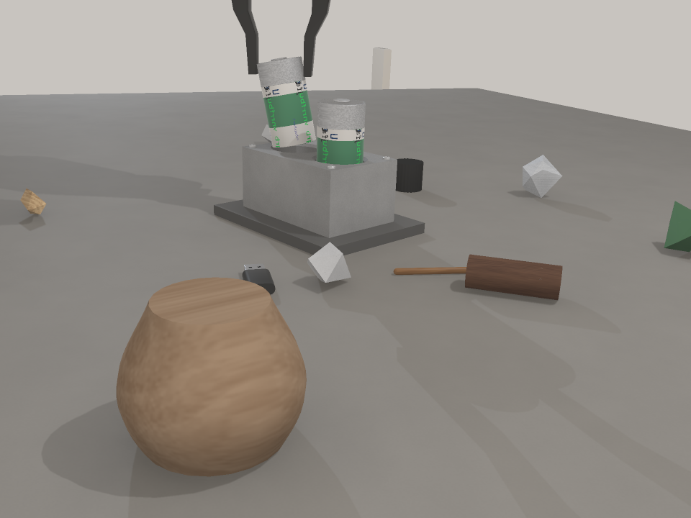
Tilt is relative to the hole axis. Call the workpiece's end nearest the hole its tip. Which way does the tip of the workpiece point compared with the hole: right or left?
Right
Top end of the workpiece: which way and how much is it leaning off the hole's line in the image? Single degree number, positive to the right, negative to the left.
-11°
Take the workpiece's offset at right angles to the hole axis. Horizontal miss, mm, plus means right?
-1.9 mm
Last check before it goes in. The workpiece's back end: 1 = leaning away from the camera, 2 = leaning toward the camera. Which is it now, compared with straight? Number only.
1
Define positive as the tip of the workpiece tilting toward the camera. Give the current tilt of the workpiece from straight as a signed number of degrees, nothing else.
4
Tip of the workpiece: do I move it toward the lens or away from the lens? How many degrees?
Away from the lens, 4°
